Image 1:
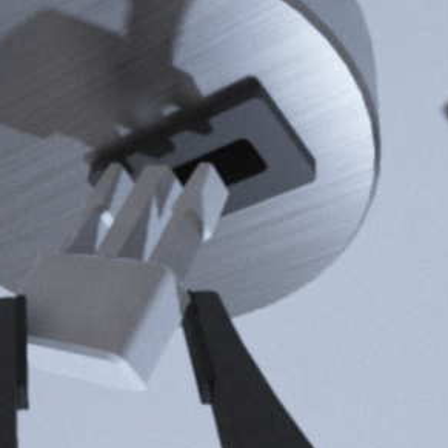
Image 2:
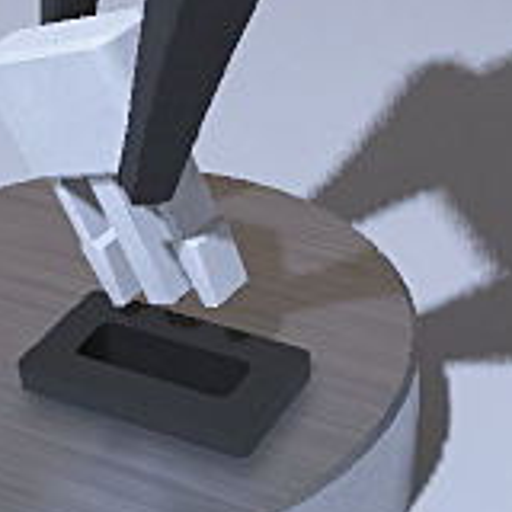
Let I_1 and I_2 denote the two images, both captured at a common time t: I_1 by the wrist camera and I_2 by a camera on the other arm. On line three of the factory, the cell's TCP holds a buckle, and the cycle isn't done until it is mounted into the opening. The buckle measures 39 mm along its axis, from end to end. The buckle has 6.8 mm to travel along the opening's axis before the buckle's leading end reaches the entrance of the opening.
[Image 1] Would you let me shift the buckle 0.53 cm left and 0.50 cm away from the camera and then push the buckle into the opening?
No. That move goes the wrong way. Swing the buckle's tail end 16° right and 15° toward the camera, pivoting on its tip. Roll it 9° counterclockwise, as seen from its tail end. Shift the buckle 0.53 cm right and 0.50 cm away from the camera. Then slide it straight in.
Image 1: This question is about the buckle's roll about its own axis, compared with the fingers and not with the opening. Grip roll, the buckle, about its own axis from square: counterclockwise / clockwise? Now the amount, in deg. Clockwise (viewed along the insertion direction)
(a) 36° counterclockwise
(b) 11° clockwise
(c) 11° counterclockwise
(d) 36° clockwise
a
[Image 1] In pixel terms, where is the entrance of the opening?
(197, 178)
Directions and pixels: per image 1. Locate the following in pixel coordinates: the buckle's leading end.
(167, 178)
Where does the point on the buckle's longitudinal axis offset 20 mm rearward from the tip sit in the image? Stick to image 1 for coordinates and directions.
(117, 266)
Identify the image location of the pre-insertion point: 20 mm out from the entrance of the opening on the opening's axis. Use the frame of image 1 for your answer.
(185, 255)
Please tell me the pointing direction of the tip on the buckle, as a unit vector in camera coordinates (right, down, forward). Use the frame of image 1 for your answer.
[0.48, -0.77, 0.41]
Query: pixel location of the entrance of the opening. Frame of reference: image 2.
(163, 358)
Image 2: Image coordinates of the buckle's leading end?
(179, 292)
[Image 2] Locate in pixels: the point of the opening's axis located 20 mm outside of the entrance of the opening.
(148, 241)
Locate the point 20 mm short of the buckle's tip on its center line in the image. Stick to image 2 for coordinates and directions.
(119, 168)
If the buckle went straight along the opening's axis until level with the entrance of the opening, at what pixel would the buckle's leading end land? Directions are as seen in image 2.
(184, 329)
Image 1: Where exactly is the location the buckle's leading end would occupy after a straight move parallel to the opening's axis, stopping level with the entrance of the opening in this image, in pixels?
(171, 153)
